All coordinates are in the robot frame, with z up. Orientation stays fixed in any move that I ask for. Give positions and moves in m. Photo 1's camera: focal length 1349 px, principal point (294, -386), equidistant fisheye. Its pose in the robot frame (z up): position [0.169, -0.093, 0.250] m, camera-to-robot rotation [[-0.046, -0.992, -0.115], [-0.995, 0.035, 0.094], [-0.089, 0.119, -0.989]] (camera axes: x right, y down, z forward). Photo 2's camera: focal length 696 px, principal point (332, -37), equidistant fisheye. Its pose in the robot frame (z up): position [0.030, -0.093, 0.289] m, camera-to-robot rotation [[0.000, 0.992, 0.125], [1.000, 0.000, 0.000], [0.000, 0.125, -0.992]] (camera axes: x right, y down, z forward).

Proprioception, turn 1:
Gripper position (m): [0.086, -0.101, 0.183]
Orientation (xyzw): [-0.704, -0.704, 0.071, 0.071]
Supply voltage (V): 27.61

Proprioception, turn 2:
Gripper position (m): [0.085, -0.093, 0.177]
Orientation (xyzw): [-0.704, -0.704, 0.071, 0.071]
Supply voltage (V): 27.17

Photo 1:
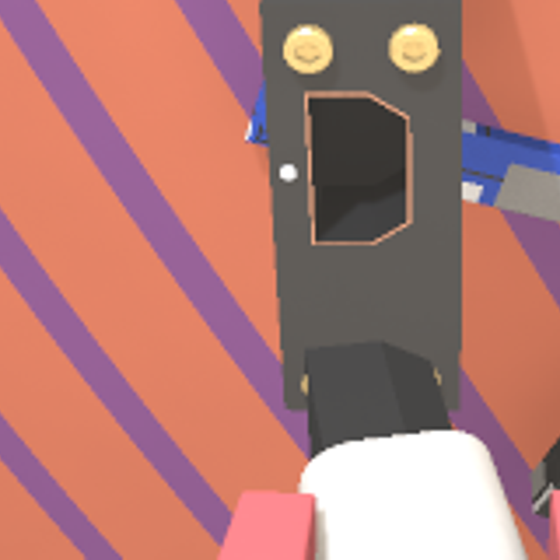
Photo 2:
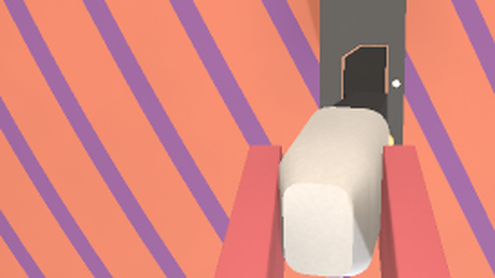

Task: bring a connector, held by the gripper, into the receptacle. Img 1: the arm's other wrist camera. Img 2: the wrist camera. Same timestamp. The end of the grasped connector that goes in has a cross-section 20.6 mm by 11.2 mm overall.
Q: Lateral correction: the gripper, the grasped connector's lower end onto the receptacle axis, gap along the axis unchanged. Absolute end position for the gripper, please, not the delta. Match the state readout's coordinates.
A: [0.087, -0.090, 0.177]

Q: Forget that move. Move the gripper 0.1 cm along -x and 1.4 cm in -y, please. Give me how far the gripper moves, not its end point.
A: [-0.001, -0.014, 0.000]

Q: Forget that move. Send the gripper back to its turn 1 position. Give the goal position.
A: [0.086, -0.101, 0.183]
